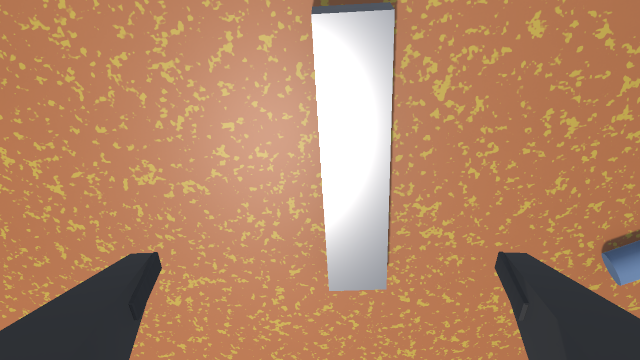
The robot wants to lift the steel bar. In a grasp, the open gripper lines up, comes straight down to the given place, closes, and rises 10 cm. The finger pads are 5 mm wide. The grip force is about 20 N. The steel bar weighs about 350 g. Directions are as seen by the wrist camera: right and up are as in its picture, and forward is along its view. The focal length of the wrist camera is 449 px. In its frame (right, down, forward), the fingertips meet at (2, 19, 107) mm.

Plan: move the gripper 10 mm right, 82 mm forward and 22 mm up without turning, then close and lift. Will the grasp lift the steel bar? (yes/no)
yes

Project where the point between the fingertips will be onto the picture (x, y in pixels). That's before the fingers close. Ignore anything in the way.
(347, 171)

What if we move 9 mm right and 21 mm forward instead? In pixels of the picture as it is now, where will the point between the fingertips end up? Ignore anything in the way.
(359, 246)

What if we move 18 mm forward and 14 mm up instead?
(326, 196)

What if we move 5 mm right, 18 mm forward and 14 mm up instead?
(344, 198)

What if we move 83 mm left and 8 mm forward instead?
(4, 253)

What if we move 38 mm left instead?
(169, 259)

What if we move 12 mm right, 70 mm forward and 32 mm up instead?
(354, 148)

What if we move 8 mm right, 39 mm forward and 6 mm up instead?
(351, 219)
